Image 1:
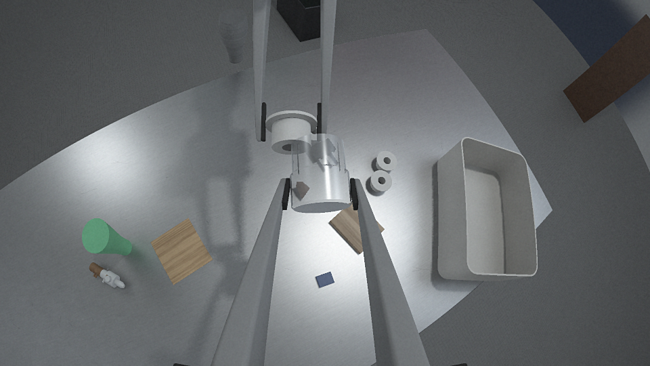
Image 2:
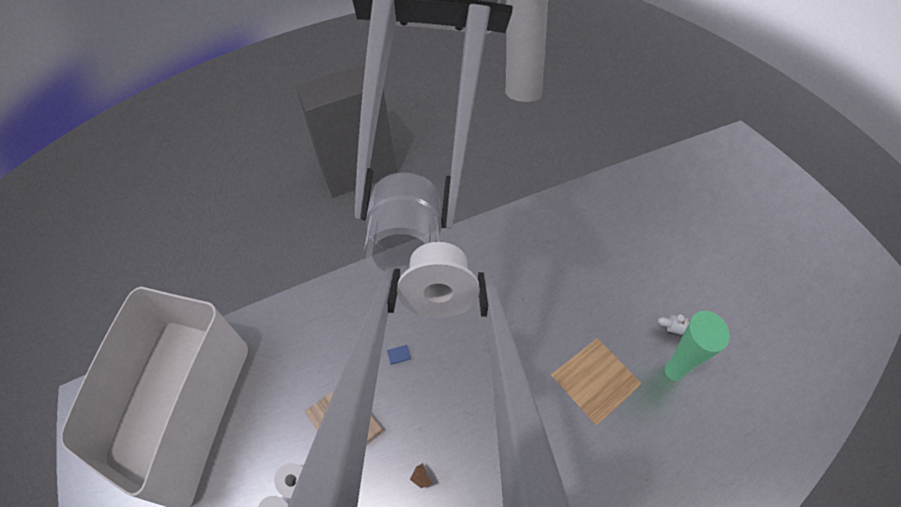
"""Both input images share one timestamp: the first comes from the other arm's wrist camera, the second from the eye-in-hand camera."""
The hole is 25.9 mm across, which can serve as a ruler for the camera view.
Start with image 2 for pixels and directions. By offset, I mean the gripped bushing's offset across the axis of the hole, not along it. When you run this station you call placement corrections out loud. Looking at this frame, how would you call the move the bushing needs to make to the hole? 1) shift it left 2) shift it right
1
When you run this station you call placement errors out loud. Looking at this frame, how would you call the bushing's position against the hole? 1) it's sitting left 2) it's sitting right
2
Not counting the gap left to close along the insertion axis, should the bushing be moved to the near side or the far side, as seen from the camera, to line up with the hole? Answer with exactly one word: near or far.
near
